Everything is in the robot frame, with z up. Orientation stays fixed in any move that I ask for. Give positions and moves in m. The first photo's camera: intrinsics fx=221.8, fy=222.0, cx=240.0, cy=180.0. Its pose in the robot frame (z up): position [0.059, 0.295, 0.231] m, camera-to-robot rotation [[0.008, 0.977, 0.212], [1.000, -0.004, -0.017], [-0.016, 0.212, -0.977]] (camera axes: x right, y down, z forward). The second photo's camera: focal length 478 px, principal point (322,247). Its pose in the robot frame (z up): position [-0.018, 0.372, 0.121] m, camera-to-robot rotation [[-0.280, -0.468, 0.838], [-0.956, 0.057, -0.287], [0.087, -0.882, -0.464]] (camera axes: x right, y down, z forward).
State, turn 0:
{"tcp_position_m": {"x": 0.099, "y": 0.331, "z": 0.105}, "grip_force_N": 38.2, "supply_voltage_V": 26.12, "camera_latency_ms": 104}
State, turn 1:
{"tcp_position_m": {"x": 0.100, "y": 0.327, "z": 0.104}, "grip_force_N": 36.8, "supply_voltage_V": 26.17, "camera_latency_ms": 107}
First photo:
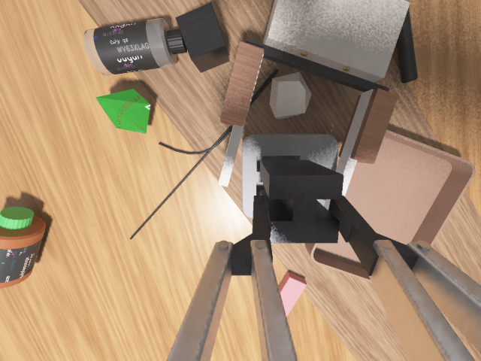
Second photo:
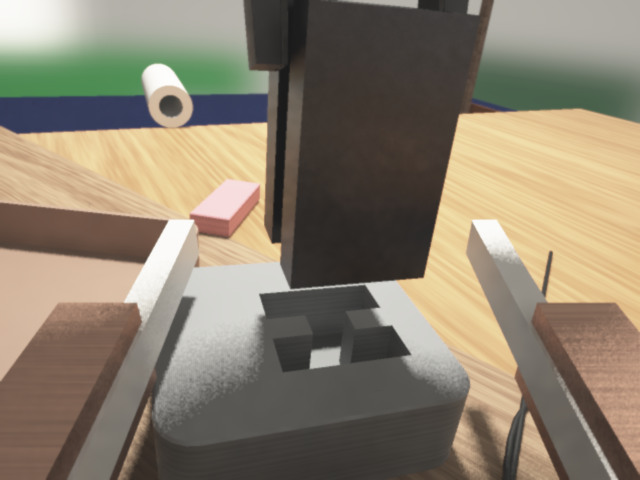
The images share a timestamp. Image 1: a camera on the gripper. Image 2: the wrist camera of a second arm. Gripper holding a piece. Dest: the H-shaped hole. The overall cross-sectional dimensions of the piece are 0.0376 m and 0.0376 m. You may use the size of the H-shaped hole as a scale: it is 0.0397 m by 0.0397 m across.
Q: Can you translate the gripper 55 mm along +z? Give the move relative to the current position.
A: {"x": 0.000, "y": 0.000, "z": 0.055}
